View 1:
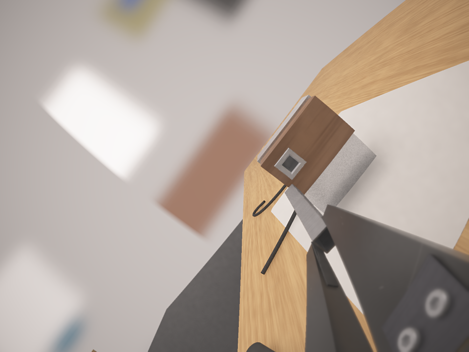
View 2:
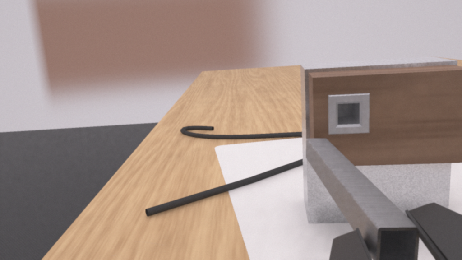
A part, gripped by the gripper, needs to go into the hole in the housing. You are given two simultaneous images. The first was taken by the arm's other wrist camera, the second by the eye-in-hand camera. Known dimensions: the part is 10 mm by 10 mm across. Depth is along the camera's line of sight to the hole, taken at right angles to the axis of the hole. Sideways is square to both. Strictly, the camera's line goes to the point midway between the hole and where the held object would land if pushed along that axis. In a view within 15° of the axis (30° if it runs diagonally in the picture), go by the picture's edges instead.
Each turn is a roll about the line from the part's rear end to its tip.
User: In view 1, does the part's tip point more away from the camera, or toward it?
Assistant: Away

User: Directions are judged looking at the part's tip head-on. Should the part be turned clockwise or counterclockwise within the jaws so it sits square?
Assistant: Clockwise
